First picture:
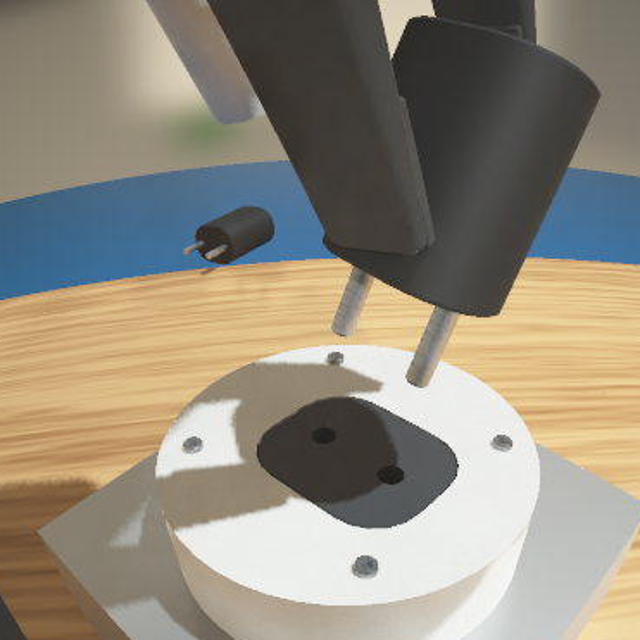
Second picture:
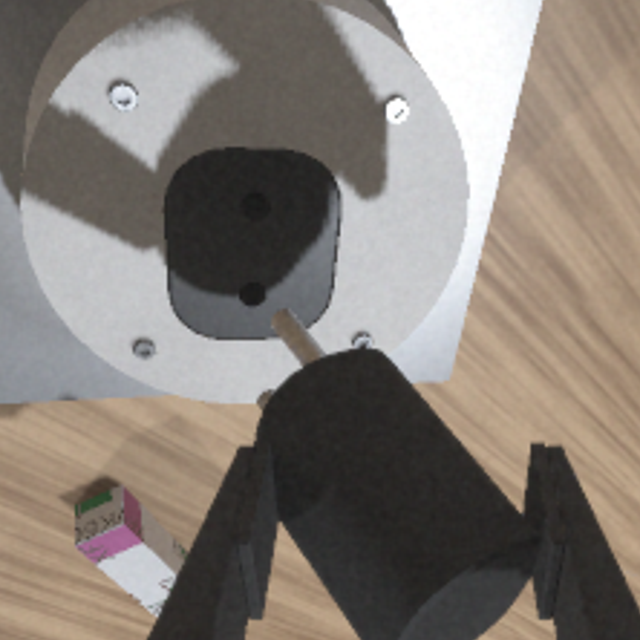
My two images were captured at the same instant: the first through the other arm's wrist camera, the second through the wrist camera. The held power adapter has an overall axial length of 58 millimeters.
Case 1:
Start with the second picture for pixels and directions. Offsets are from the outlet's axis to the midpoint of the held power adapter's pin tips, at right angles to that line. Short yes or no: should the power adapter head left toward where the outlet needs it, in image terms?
No
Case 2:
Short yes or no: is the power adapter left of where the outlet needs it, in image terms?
Yes
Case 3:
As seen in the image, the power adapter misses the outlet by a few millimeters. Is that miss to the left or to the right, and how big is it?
To the left, 2 mm
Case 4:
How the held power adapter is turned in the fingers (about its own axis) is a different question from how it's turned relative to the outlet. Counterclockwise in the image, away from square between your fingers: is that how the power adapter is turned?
No
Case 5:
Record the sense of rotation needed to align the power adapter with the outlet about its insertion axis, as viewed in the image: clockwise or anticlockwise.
anticlockwise
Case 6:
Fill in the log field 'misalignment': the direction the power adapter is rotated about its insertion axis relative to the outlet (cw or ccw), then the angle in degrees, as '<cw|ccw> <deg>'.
cw 3
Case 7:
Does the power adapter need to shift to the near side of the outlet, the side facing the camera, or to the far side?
near
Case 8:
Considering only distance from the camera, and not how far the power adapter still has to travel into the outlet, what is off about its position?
It is too far from the camera
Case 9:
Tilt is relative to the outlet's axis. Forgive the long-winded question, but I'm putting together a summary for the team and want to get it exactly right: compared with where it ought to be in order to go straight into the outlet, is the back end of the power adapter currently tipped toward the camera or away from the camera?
Away
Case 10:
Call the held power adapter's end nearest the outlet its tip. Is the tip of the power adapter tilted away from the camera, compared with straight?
No
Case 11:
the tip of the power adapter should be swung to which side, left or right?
right
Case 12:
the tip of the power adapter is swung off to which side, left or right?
left
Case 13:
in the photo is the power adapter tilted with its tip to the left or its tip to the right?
left
